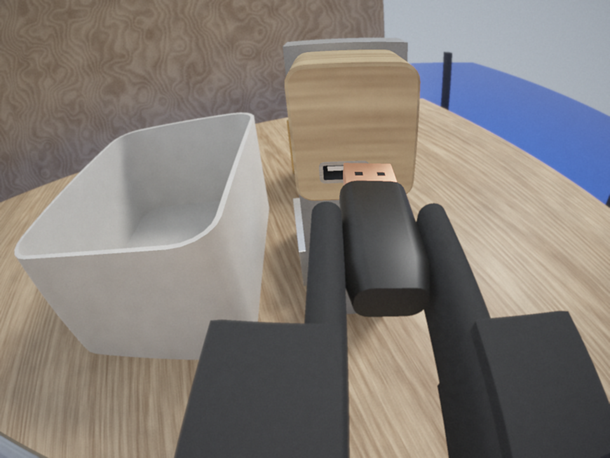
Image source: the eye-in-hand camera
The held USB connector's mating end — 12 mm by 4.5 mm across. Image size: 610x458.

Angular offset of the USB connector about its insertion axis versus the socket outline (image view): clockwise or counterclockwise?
clockwise

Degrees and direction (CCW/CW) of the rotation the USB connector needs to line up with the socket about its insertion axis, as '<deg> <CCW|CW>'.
3 CCW

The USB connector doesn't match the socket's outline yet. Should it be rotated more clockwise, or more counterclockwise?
It should be rotated more counterclockwise.

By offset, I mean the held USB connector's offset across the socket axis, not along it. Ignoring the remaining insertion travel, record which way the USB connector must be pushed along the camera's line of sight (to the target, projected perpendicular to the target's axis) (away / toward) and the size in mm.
Away, 6 mm

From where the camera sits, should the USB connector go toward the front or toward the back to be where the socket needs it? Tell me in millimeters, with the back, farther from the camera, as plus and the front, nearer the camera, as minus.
+6 mm

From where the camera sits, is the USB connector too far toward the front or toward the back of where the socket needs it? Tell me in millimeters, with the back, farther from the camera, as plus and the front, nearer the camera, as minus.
-6 mm

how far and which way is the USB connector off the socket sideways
6 mm right

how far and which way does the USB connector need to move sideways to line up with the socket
6 mm left

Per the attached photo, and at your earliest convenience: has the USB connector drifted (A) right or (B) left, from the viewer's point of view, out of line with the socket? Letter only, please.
A
